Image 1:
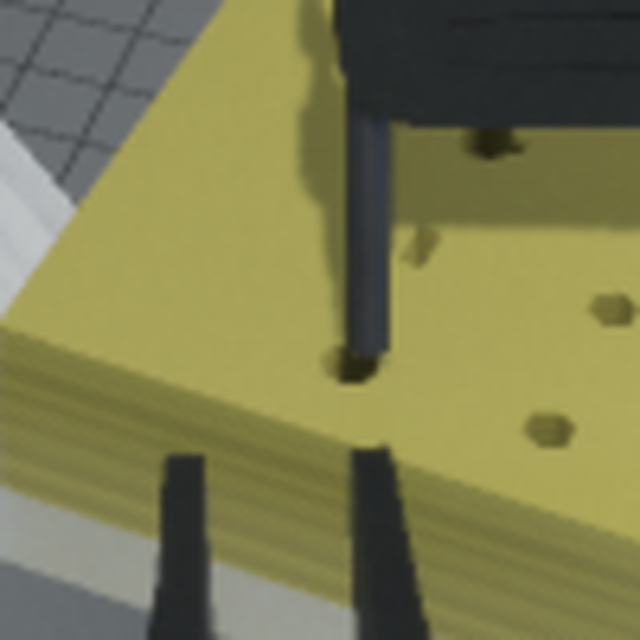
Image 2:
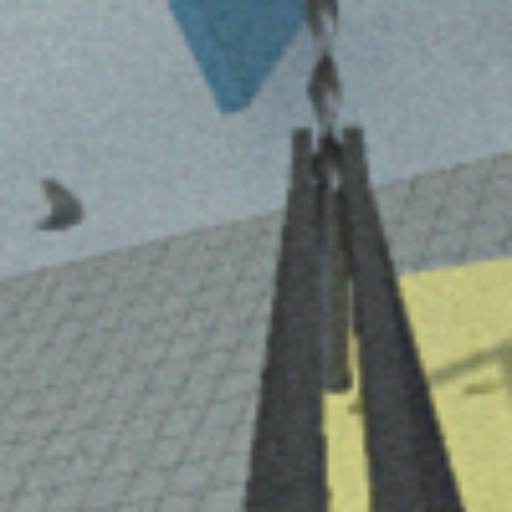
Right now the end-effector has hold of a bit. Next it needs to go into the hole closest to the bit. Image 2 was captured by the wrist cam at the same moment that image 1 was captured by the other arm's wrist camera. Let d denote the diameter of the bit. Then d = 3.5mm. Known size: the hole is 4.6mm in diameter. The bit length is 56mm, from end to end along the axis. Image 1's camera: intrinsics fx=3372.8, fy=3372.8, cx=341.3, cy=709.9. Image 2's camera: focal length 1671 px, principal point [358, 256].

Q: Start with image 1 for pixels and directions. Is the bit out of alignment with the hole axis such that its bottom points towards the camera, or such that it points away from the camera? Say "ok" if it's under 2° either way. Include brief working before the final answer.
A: Bottom at [369, 350]
10 mm back along its center line: [369, 228]
If it were straight, that would be at [377, 254]
The difference has a component of 31.1 px away from the camera
At about 8.96 px/mm, that's 31.1 / 8.96 = 3.5 mm
Its tail end leans asin(3.5 / 10) = 20° that way, so its bottom points towards the camera
=> towards
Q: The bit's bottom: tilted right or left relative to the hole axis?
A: right
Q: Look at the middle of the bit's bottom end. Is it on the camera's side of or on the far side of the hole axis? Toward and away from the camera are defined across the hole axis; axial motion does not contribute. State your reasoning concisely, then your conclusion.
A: Image 1: bottom at [369, 350], hole at [350, 364]
Image 2: bottom at [337, 389], hole at [366, 402]
Let g be the gap along the axis, d the offset away from image 1's camera, and s the offset to the right in image 1
s ≈ 1.4 mm
In image 1 it looks 1.2 mm out along the axis: 0.72 g + 0.7 d = 1.2
In image 2 it looks 2.8 mm out along the axis: 0.86 g - 0.14 d - 0.49 s = 2.8
Solving: g = 3.7 mm, d = -2.1 mm
=> camera's side
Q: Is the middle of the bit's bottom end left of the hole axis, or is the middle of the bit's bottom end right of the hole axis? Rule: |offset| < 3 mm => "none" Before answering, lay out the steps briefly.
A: Bottom at [369, 350], hole at [350, 364]
Gap along the axis ≈ 3.7 mm
Pushed straight in, it lands at [366, 384]
Its miss has a component of 17.6 px right
Scale that way ≈ 12.77 px/mm
Offset = 17.6 / 12.77 = 1.4 mm
=> none
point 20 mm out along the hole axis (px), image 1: [366, 169]
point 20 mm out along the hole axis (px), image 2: [298, 260]
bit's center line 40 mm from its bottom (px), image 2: [322, 51]
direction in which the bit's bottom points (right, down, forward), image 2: [0.03, 0.91, 0.41]
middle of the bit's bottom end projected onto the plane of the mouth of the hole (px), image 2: [349, 414]
